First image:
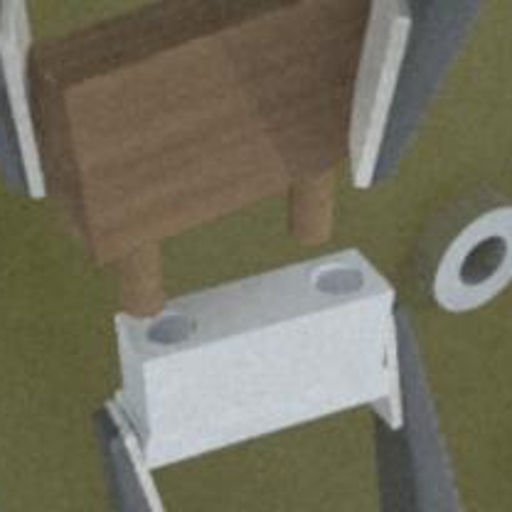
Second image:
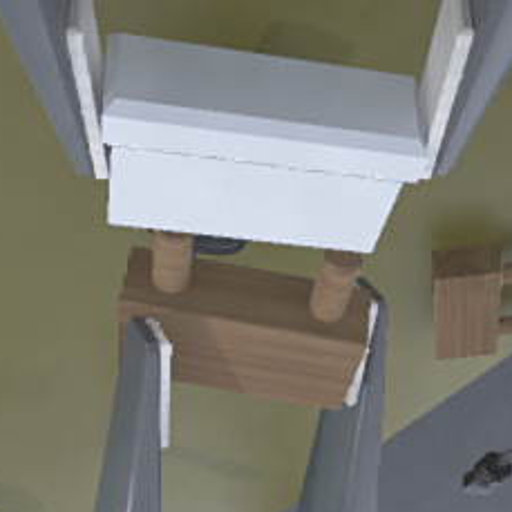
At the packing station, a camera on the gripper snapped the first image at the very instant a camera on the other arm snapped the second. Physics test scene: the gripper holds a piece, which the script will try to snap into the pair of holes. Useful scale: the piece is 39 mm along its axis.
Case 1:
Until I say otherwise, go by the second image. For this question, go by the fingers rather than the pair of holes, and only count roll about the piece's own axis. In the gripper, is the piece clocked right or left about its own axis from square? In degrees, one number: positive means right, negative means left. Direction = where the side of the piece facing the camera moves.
-28
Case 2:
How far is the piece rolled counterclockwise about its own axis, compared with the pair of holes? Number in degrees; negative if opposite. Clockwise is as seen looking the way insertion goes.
8
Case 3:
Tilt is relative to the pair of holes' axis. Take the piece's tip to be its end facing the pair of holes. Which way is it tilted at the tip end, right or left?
left
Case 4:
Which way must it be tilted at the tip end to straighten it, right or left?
right
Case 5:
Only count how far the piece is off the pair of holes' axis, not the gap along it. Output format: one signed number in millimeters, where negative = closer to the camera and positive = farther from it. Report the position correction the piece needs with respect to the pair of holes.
-1
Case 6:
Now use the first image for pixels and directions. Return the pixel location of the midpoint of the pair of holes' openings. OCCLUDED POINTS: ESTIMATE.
(254, 302)
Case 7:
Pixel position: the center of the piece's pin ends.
(229, 270)
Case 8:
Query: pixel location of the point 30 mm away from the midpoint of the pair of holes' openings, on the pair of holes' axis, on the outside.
(257, 126)
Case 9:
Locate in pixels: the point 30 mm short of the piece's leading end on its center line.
(216, 81)
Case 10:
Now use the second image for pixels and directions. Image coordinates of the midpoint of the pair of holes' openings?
(242, 207)
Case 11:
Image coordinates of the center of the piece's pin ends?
(259, 241)
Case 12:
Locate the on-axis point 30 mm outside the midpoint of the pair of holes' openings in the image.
(216, 315)
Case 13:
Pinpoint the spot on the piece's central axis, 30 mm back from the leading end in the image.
(239, 340)
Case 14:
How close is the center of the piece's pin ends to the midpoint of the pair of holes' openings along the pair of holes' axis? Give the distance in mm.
8 mm
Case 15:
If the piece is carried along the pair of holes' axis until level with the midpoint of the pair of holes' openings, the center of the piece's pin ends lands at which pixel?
(268, 210)
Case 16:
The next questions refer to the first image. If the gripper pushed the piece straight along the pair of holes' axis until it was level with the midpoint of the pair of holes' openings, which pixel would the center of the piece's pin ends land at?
(229, 309)
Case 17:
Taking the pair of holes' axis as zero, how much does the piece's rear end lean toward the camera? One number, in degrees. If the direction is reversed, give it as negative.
1
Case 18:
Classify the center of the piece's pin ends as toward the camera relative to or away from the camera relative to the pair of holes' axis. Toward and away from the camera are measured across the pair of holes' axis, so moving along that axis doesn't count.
toward
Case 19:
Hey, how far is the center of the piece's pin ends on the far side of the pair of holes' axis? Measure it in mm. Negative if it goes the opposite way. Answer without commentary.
-2
